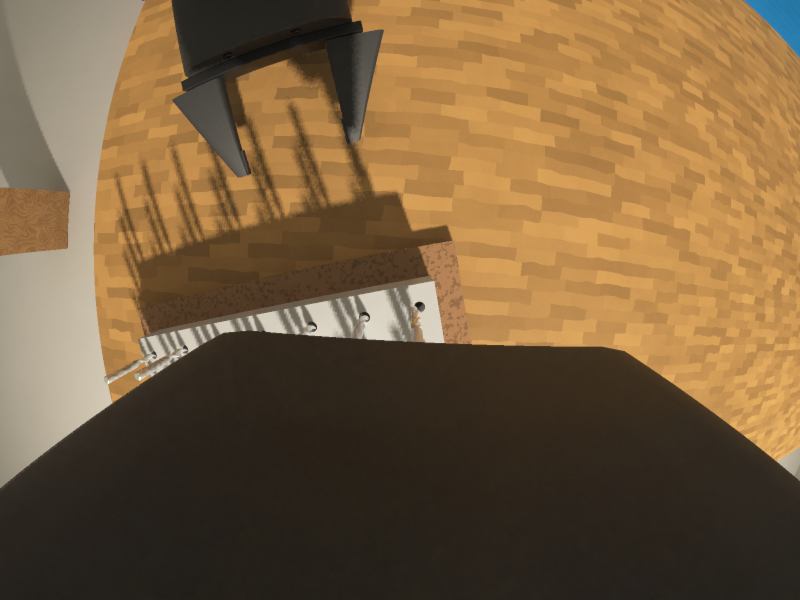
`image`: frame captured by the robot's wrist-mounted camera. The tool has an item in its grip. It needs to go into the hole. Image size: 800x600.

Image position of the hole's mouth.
(419, 307)

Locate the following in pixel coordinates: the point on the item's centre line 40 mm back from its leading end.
(416, 336)

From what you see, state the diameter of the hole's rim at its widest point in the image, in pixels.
11 px

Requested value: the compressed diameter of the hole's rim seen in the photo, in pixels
11 px

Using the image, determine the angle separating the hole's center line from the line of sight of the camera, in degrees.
12°

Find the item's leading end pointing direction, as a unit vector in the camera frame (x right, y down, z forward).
[0.01, -0.22, 0.98]

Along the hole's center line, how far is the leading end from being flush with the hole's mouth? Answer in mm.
Unclear from nearly end-on: about 2 to 19 mm. A side view would settle it.

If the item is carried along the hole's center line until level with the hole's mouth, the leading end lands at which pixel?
(414, 307)

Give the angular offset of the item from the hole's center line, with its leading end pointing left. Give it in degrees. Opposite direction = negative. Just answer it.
-3

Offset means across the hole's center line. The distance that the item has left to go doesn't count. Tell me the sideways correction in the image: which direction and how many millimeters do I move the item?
Right, 2.3 mm

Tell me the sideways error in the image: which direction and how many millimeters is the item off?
Left, 2.3 mm

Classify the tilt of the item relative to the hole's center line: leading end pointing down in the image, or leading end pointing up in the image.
Up
